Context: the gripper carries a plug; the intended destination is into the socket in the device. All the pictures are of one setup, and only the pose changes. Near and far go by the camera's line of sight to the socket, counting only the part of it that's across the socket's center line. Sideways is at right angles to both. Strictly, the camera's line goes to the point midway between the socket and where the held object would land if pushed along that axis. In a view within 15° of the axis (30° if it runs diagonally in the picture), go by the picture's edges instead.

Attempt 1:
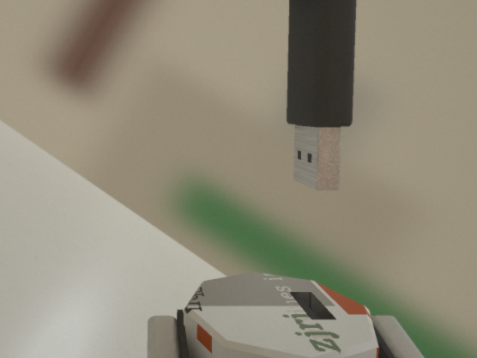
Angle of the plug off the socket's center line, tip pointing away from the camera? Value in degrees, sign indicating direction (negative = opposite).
0
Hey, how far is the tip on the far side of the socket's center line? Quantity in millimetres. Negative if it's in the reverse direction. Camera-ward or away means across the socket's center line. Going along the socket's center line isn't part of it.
0
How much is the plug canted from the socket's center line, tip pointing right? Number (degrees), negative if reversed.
0
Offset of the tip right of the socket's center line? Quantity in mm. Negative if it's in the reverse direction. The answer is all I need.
0
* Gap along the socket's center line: 25 mm

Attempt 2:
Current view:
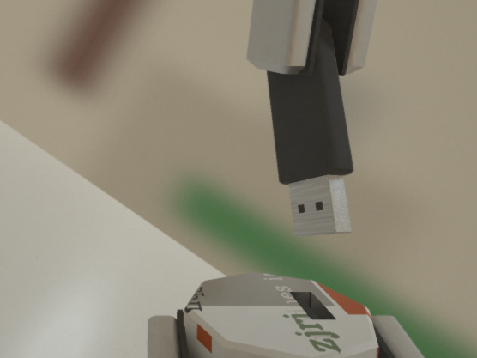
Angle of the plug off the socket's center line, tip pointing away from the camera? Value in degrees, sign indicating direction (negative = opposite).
-17
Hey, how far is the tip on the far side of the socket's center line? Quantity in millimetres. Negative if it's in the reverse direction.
5
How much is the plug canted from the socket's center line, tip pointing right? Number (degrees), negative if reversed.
9
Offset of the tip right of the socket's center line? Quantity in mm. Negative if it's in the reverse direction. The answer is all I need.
2
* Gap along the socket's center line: 13 mm

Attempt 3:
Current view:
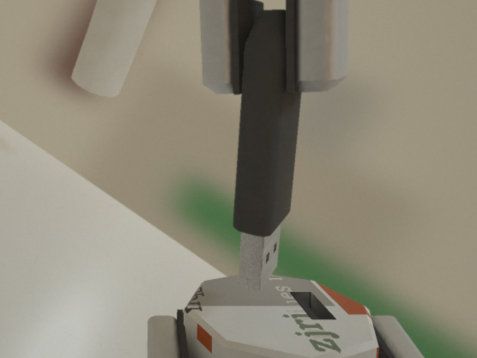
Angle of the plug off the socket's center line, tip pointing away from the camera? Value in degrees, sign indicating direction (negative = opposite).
7
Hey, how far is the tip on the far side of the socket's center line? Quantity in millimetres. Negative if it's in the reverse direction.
-4
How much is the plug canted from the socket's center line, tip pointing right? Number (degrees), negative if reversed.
-4
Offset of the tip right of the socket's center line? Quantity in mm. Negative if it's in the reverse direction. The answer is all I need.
-10
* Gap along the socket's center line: 6 mm
